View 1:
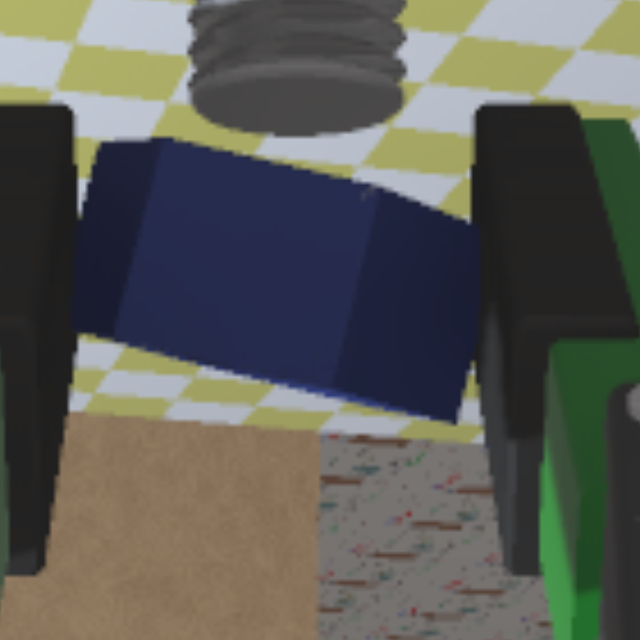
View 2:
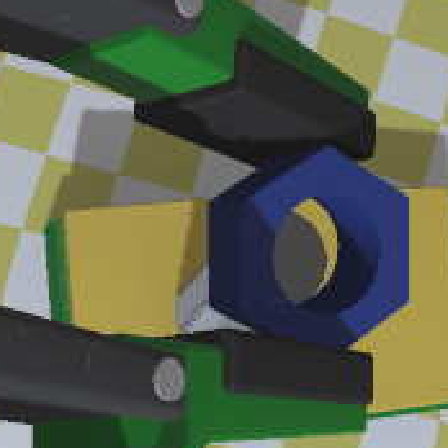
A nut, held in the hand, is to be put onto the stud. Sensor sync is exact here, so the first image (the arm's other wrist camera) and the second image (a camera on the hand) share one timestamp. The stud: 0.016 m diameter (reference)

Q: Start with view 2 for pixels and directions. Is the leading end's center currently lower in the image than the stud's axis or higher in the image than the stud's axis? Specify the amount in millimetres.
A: 0.0 mm
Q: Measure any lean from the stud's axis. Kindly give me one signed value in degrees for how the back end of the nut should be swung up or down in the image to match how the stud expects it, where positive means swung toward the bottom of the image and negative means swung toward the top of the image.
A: -14°
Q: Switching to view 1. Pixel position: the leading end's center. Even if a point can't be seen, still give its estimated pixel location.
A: (297, 186)
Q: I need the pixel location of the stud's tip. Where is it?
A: (297, 107)
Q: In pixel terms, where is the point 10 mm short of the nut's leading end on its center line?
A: (263, 324)
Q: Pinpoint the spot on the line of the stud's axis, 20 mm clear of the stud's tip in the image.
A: (298, 384)
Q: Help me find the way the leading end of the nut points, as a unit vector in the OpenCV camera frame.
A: [0.24, -0.96, 0.12]
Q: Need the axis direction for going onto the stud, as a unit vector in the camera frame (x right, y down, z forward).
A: [0.00, -0.96, 0.29]
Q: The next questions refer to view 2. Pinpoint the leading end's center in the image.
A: (288, 249)
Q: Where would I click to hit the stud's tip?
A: (279, 257)
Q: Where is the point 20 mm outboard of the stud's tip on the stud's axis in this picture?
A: (316, 228)
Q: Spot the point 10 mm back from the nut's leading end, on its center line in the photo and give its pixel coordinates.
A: (317, 253)
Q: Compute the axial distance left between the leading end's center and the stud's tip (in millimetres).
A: 5.9 mm
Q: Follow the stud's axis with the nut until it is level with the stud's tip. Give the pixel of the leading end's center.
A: (278, 257)
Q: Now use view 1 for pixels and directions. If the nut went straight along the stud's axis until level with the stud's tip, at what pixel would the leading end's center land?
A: (297, 106)
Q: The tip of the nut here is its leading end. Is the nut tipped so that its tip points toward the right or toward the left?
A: Its tip points toward the right.
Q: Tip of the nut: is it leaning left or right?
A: Right.
